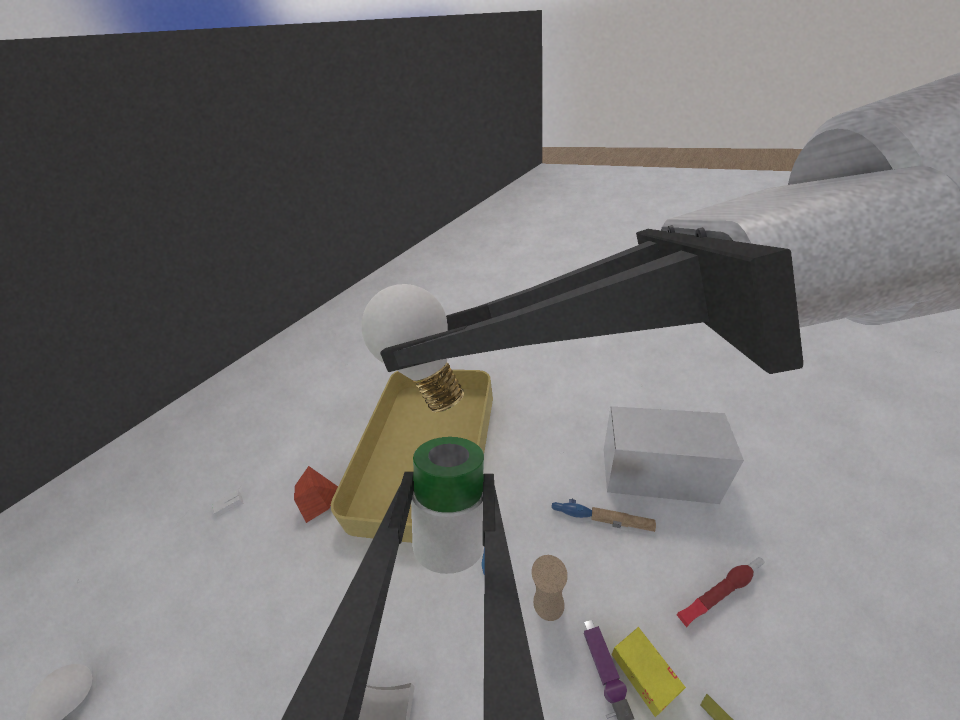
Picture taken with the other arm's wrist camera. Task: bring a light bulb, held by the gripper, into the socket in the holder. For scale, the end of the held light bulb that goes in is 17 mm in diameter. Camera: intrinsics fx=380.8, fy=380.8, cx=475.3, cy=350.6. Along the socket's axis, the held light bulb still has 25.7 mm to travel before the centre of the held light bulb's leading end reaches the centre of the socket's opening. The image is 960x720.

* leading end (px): [447, 401]
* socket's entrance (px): [448, 454]
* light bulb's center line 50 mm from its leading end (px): [389, 299]
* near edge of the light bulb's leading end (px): [447, 409]
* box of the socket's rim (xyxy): [428, 443, 469, 466]
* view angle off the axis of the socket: 57°
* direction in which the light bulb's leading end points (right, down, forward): [0.43, 0.84, 0.32]
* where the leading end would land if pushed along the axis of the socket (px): [447, 452]
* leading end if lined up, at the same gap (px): [448, 403]
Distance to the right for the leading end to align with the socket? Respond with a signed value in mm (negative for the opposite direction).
1
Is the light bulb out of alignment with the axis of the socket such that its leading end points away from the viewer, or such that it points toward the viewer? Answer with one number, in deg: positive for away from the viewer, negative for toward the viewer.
1
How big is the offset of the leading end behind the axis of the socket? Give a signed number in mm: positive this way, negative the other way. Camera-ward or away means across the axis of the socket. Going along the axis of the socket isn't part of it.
2
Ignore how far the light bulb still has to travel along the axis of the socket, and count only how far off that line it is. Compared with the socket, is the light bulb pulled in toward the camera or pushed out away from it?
Pushed out
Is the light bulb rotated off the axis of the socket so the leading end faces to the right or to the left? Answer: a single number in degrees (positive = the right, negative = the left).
27
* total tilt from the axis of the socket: 27°
